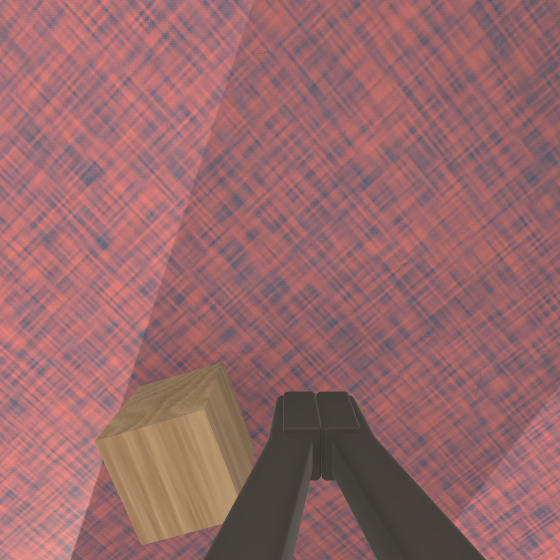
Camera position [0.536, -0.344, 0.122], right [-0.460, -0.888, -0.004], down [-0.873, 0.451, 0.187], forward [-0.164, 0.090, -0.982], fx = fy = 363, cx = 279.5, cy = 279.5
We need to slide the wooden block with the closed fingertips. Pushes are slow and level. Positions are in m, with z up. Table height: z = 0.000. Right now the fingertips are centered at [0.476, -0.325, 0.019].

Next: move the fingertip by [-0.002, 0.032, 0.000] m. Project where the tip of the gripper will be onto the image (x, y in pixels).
[229, 462]

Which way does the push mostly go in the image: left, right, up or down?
left

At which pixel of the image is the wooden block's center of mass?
[186, 444]

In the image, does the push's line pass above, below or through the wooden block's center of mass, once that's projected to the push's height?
Below it

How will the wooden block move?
It slides, and turns clockwise by about 25° (seen from above).
